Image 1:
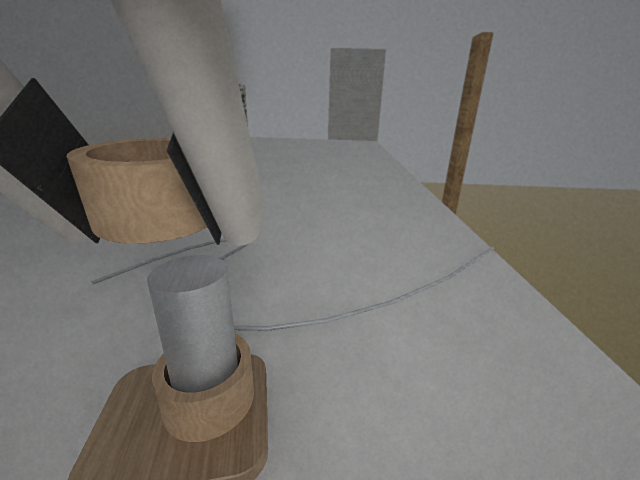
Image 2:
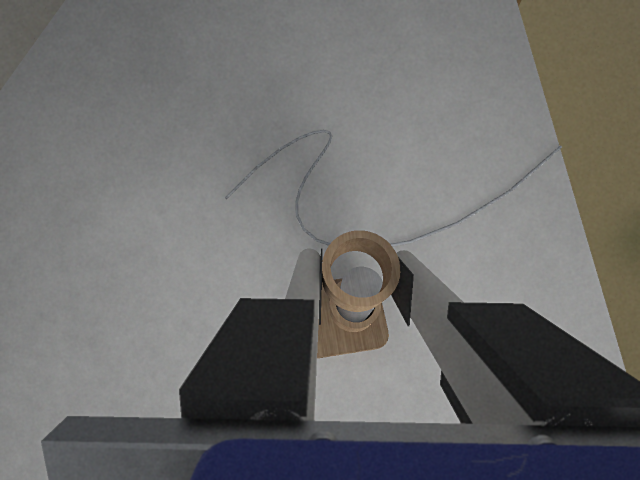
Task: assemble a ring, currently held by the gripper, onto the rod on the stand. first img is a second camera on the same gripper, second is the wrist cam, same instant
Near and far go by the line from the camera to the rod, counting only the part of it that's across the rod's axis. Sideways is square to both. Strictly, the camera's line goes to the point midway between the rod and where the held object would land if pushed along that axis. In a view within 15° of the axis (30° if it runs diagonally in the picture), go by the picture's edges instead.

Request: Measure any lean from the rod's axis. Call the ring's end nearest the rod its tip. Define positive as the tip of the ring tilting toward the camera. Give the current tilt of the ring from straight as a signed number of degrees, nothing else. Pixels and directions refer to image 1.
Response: -4
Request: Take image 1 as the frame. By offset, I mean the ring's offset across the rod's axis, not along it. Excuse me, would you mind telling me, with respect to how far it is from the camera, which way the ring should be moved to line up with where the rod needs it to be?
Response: Nearer the camera
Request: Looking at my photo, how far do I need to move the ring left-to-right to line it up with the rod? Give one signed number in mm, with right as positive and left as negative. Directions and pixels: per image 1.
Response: +5.2 mm
